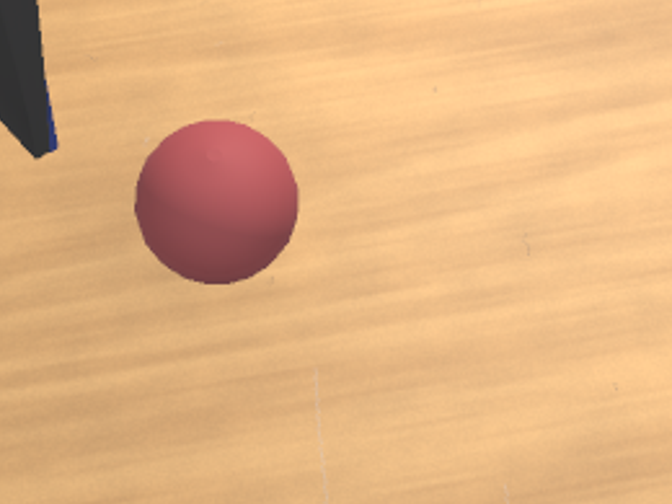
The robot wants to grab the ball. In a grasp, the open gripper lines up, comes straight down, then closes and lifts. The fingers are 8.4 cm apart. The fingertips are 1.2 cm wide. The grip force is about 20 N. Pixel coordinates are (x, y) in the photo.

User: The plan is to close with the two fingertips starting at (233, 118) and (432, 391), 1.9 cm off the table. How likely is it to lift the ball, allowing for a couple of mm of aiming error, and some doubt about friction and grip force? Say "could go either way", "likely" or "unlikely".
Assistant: unlikely
